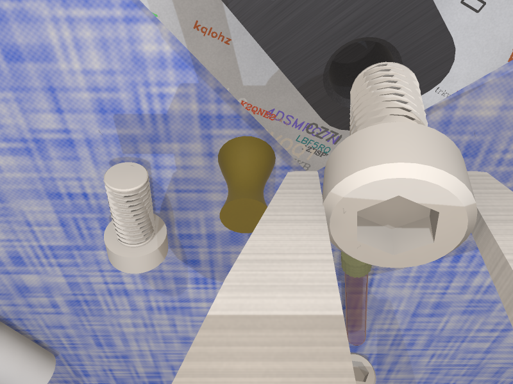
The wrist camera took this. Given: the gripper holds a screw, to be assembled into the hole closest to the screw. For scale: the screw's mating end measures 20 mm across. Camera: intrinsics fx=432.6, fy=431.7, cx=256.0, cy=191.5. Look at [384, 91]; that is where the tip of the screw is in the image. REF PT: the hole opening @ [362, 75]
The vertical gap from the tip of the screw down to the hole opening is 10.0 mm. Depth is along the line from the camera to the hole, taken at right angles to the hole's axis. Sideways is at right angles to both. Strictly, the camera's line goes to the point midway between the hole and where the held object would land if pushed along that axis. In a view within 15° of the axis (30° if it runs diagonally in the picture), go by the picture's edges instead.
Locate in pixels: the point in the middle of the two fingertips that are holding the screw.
[384, 176]
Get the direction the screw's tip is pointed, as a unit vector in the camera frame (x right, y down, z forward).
[0.17, -0.68, 0.72]
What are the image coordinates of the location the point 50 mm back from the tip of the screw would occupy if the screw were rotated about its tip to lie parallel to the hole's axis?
[434, 214]
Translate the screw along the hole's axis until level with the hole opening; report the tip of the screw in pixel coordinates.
[377, 74]
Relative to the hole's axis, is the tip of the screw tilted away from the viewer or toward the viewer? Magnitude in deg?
away, 5°
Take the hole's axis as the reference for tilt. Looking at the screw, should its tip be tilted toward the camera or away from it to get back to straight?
toward
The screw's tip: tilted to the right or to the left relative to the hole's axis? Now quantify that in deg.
right, 8°
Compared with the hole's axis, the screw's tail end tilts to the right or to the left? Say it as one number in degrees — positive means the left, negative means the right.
8
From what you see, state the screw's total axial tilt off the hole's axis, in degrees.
10°
